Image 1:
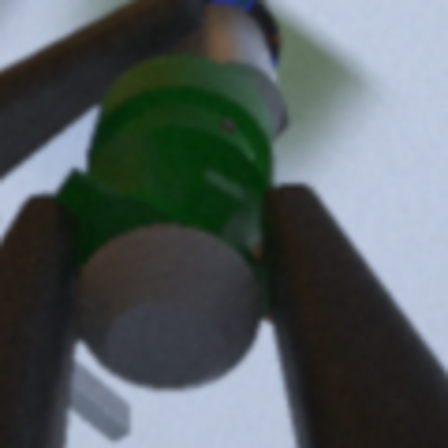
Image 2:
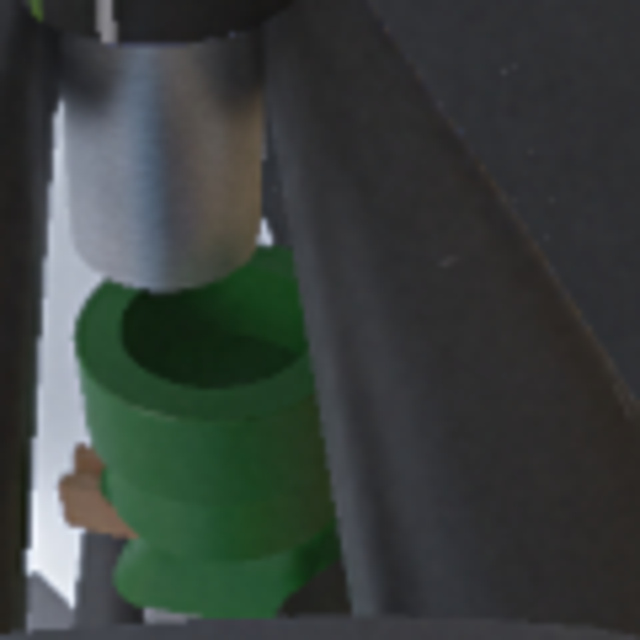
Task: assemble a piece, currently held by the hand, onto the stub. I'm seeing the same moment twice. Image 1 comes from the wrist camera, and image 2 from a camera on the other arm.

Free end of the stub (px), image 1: [228, 111]
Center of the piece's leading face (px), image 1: [183, 135]
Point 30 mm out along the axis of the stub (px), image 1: [245, 206]
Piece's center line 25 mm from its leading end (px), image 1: [175, 220]
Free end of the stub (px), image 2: [165, 227]
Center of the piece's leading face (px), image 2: [218, 323]
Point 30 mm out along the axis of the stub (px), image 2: [173, 429]
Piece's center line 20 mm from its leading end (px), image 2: [228, 461]
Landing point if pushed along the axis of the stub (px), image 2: [217, 266]
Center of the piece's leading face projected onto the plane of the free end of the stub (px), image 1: [181, 114]

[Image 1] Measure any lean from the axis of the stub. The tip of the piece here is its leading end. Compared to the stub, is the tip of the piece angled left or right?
Right.

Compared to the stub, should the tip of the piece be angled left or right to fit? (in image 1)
Left.
